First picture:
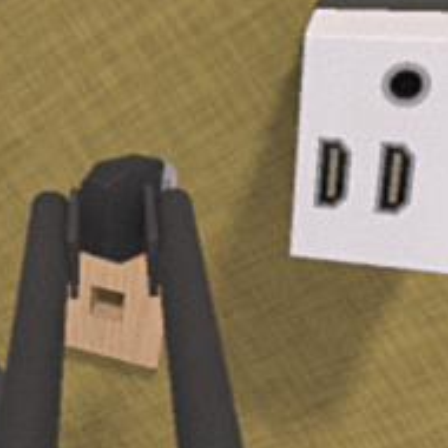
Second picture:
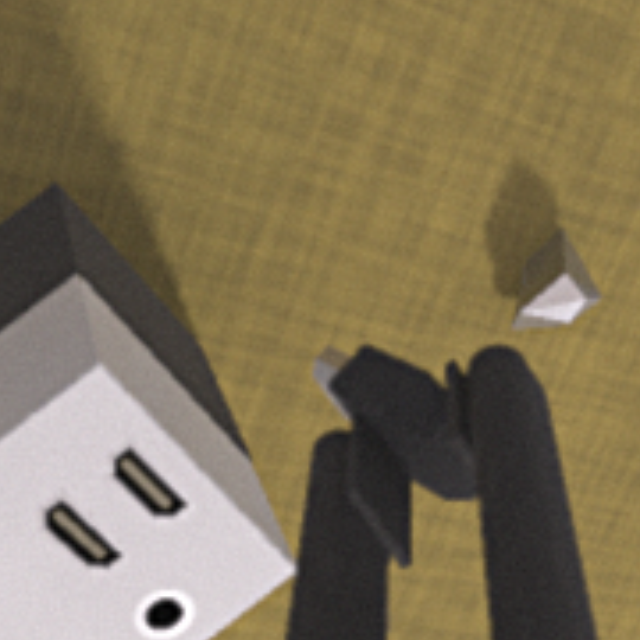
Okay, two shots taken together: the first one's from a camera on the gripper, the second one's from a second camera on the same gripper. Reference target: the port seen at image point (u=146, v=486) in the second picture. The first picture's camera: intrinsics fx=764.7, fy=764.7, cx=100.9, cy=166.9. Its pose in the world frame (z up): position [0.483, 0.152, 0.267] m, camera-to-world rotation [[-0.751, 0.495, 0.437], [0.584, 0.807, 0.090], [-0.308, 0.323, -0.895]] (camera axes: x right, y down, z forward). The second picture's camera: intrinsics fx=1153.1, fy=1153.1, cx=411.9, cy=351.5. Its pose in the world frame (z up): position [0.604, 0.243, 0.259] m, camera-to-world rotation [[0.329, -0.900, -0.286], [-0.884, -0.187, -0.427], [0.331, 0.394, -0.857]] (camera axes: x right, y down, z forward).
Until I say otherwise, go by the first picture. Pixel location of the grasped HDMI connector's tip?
(167, 193)

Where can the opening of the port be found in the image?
(332, 174)

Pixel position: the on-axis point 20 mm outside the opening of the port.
(328, 207)

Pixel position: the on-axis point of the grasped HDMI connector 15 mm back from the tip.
(129, 206)

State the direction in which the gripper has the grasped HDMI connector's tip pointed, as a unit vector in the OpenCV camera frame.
[0.58, -0.15, 0.80]

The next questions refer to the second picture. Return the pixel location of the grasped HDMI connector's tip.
(339, 386)

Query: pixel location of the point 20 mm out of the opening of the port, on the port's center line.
(165, 555)

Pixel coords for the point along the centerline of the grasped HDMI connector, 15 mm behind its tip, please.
(403, 420)

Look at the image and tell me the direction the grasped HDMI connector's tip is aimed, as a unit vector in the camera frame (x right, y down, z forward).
[-0.62, -0.28, 0.73]

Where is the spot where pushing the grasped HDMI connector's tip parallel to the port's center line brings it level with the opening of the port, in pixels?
(311, 344)

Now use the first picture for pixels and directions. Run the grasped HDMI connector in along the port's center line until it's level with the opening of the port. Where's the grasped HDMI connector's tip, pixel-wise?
(182, 170)

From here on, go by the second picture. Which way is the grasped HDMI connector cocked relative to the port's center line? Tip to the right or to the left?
Left

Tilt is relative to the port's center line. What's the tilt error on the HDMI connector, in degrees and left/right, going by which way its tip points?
19° left

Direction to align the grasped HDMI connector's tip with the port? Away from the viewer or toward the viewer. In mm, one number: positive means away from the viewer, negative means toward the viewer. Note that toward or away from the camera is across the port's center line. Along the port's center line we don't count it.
11.4
